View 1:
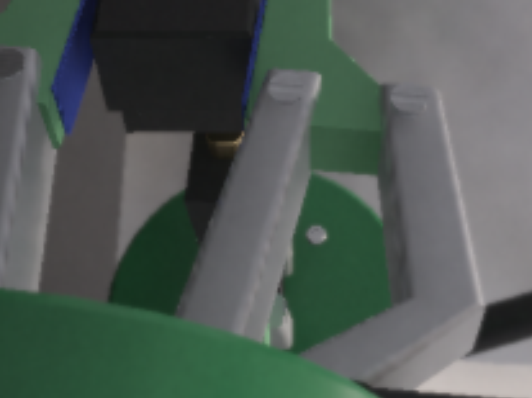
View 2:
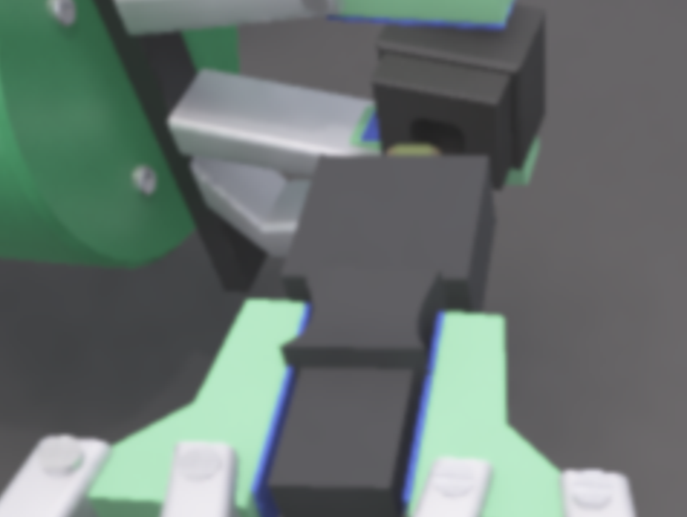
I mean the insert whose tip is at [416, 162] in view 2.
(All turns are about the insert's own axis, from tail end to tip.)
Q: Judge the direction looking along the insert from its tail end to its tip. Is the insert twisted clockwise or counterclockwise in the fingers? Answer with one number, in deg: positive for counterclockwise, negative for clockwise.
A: 4
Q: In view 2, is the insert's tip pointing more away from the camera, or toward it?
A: away
